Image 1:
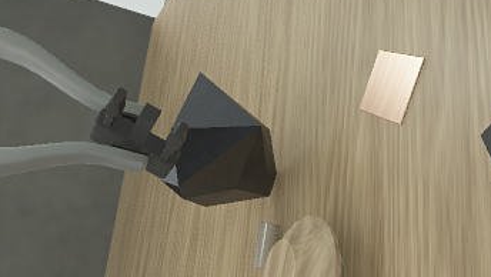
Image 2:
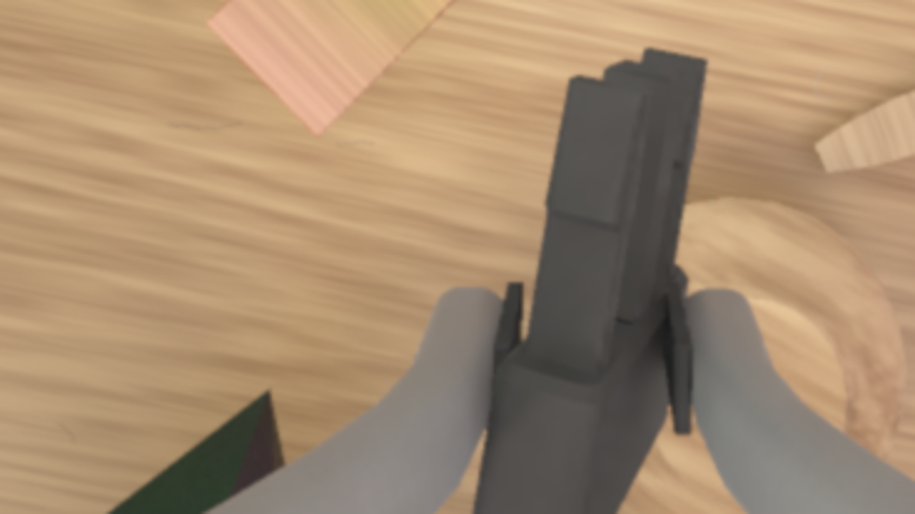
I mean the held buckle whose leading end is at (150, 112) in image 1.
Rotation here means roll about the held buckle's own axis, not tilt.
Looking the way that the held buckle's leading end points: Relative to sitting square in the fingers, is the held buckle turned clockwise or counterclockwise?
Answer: counterclockwise
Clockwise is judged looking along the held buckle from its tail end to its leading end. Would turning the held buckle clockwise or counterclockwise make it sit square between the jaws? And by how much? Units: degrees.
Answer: clockwise, 16°
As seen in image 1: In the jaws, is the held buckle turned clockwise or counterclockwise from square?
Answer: clockwise
